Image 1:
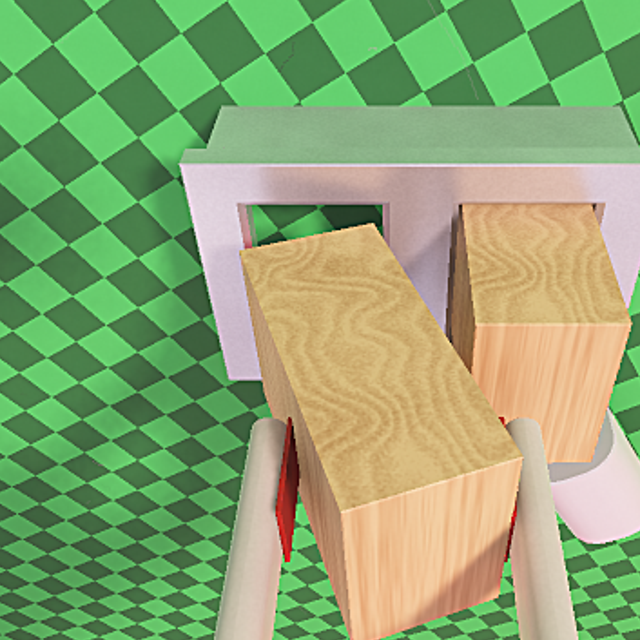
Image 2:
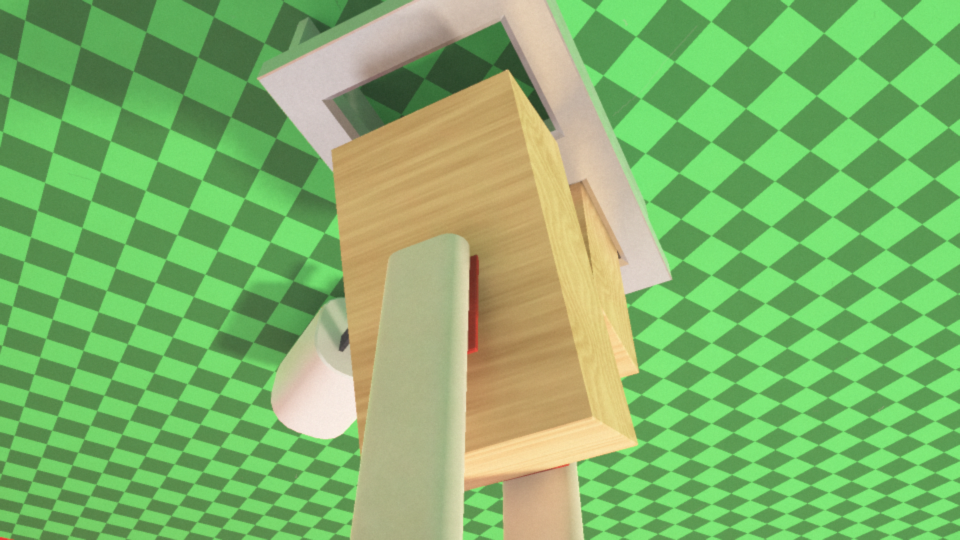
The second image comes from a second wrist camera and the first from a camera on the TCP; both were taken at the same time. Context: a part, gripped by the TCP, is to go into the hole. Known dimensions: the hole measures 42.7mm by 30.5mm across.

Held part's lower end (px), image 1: (315, 312)
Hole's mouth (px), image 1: (320, 285)
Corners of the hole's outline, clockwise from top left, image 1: (244, 208), (382, 208), (384, 349), (268, 350)
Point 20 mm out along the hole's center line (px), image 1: (314, 341)
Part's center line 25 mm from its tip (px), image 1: (348, 384)
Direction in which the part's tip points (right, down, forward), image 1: [-0.35, -0.65, 0.67]
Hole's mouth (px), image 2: (445, 118)
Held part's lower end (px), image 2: (448, 145)
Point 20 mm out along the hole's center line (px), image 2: (442, 171)
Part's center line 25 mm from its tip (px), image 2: (466, 243)
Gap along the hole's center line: 11.9 mm
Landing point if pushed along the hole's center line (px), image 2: (450, 115)
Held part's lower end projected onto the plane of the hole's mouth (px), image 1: (318, 280)

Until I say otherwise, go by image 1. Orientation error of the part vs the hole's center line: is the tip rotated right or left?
Left

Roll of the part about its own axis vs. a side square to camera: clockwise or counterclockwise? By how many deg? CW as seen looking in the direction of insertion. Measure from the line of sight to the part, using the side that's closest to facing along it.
15° clockwise

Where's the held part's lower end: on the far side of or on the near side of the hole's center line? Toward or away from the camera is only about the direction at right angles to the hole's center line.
Near side

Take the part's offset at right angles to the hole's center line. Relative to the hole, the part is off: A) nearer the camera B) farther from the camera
A

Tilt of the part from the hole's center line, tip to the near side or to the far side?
Far side

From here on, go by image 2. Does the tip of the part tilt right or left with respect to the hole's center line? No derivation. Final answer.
Left

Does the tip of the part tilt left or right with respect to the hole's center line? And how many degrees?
12° left

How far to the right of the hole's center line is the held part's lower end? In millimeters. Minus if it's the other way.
1.0
